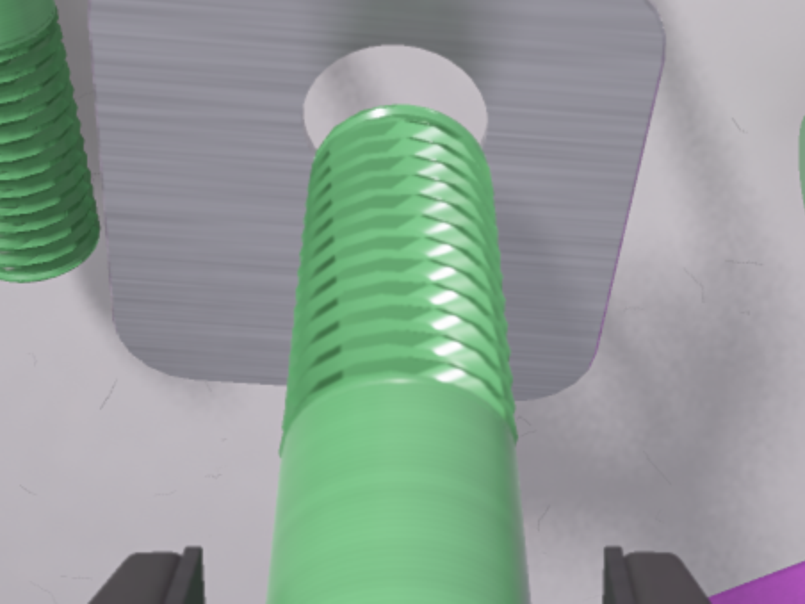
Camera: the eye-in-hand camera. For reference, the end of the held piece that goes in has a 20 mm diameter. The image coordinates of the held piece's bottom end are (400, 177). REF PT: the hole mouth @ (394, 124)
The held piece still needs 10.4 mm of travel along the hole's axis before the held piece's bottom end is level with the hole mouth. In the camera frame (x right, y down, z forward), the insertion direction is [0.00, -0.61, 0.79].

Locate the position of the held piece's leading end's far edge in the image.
(396, 243)
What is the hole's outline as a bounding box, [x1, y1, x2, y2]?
[302, 45, 487, 197]
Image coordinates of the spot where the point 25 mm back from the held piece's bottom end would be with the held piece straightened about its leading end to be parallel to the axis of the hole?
(392, 341)
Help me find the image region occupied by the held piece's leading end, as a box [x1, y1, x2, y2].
[316, 106, 484, 243]
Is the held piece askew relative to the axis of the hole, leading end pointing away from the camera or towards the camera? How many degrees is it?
3° away
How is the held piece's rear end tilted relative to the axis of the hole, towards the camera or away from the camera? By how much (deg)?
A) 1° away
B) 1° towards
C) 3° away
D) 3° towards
D
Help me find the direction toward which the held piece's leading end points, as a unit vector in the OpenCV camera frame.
[-0.03, -0.57, 0.82]
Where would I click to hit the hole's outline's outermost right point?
(487, 129)
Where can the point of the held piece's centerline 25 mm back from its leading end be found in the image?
(399, 331)
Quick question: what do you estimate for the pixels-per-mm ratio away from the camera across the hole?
7.1
